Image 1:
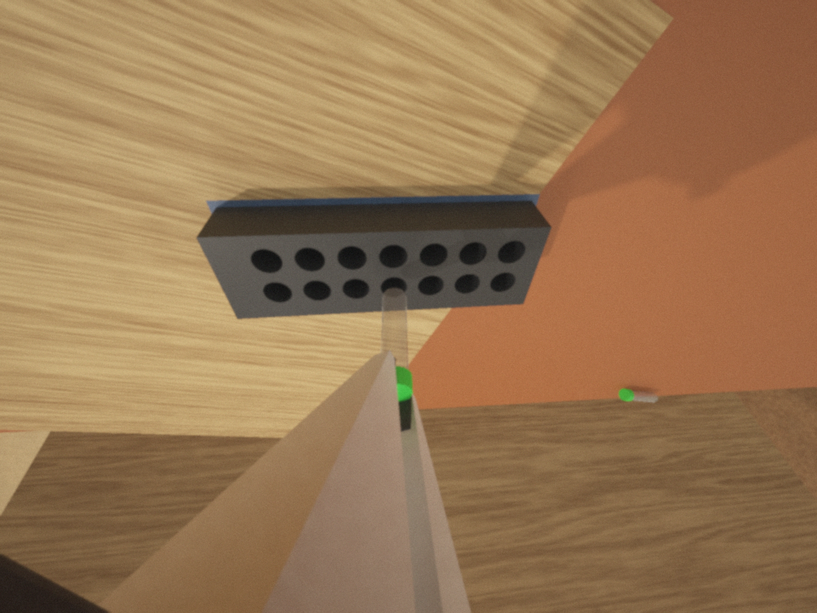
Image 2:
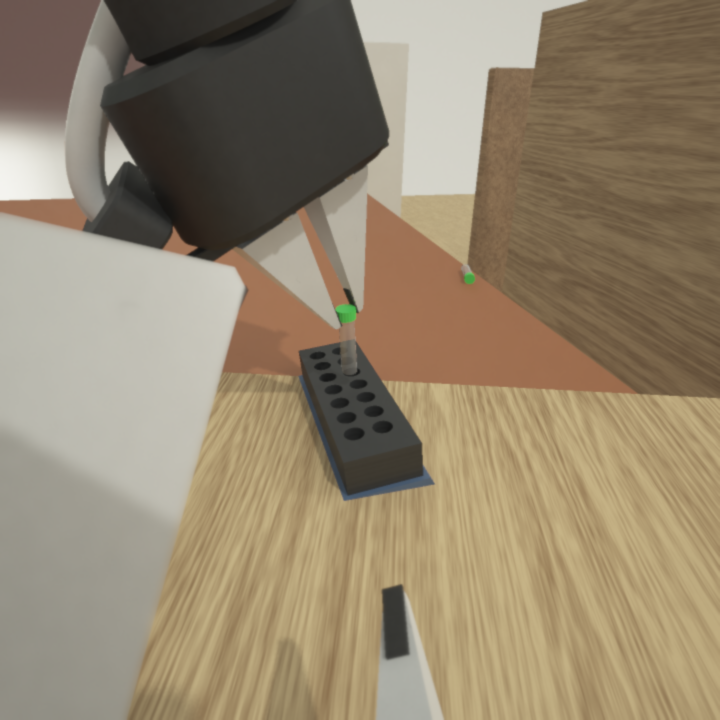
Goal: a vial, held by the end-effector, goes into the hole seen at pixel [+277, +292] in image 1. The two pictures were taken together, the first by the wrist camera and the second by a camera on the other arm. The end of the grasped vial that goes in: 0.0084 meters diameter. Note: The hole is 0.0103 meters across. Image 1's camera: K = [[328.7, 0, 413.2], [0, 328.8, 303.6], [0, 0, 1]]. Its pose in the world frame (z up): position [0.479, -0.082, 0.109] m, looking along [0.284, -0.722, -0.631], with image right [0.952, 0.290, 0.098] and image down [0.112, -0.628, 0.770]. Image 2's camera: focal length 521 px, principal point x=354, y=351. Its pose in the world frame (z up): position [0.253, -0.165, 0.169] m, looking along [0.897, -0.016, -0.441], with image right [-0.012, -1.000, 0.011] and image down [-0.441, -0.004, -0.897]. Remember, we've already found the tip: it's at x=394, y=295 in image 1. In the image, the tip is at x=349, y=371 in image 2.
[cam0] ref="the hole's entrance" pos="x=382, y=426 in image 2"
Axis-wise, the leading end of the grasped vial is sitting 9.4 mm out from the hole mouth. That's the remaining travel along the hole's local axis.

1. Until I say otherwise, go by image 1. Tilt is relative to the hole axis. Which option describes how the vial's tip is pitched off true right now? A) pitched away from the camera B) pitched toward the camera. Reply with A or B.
B
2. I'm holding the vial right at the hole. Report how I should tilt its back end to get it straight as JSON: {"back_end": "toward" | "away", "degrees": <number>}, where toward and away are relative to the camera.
{"back_end": "toward", "degrees": 2}
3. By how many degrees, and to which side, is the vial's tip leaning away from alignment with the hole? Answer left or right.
3 degrees, right
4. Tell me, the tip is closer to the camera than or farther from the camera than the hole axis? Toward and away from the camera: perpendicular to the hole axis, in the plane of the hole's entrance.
Closer
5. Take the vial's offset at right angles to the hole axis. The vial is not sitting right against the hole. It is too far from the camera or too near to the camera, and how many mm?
Too near to the camera, by 13.1 mm.
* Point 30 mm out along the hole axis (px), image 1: x=259, y=357
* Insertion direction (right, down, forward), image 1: [-0.10, -0.70, 0.71]
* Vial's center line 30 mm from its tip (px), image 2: x=346, y=323
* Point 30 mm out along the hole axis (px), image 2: x=378, y=374
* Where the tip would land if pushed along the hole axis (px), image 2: x=351, y=385
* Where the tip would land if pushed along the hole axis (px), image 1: x=393, y=278
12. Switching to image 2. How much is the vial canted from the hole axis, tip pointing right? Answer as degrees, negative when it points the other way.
-2
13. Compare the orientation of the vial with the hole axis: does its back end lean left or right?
Right
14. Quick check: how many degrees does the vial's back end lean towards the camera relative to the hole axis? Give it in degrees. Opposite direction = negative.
3
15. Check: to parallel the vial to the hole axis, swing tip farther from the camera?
No
